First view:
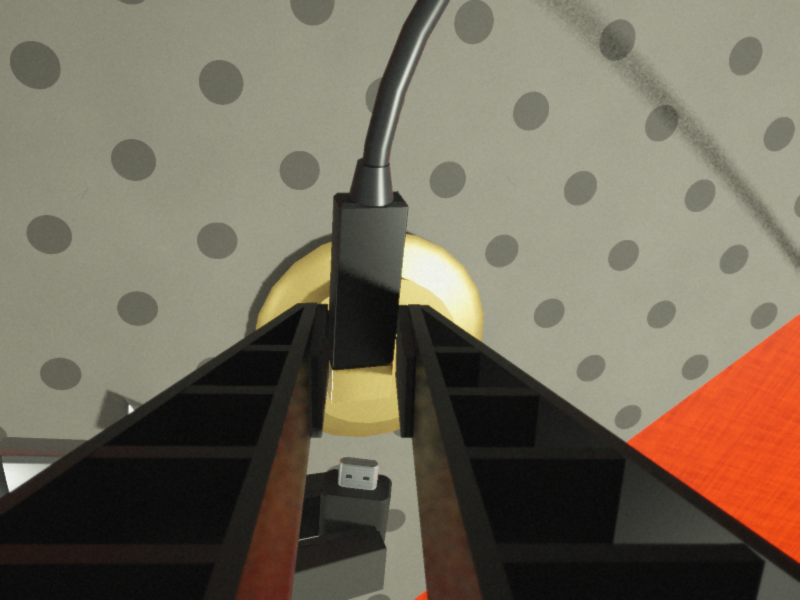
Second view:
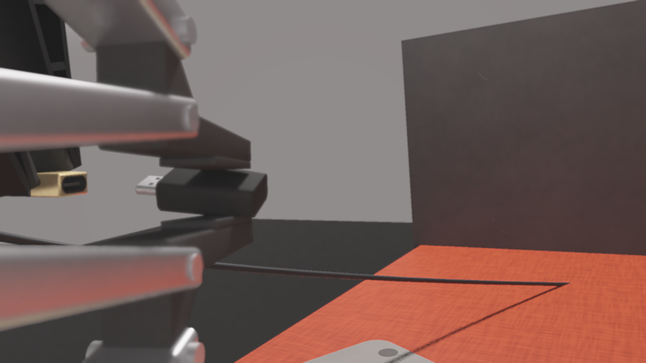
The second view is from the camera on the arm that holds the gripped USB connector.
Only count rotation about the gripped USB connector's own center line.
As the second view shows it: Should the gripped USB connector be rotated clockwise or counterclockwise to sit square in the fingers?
Clockwise

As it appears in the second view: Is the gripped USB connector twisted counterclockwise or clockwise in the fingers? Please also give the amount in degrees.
Counterclockwise, 23°

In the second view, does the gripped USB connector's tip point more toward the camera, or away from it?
Away

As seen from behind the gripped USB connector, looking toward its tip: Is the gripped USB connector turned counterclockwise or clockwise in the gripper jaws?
Counterclockwise

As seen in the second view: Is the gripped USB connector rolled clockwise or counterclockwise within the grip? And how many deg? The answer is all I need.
Counterclockwise, 23°
